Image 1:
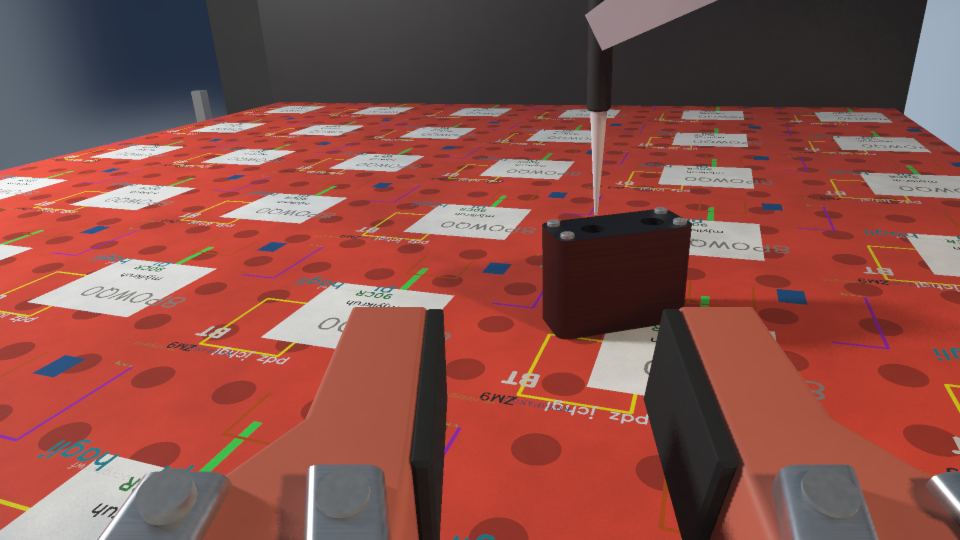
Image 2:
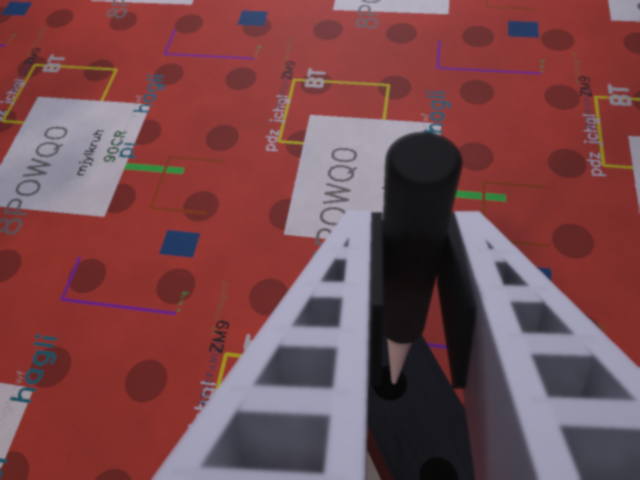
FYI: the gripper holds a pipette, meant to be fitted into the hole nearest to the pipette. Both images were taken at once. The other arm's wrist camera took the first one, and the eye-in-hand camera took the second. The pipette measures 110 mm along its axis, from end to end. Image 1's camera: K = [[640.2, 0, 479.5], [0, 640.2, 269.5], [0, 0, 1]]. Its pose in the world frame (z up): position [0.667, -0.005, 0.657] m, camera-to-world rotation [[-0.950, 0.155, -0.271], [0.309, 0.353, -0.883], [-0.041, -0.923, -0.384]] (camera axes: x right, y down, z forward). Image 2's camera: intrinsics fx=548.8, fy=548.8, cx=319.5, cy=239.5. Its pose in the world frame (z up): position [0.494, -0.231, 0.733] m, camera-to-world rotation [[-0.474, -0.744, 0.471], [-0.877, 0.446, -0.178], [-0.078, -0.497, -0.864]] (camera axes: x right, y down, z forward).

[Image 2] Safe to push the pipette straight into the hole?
Yes. It's lined up and straight, so guide it straight in.
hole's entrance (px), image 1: (592, 228)
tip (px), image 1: (595, 214)
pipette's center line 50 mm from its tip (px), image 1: (598, 105)
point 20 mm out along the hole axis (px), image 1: (593, 187)
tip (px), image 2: (394, 381)
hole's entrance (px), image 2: (389, 382)
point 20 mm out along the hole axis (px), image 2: (391, 363)
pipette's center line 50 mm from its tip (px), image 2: (402, 320)
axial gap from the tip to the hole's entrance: 6.6 mm
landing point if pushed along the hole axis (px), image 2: (393, 386)
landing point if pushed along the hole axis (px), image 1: (595, 228)

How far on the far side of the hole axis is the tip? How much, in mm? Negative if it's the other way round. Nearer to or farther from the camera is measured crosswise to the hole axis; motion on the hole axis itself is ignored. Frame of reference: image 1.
1.1
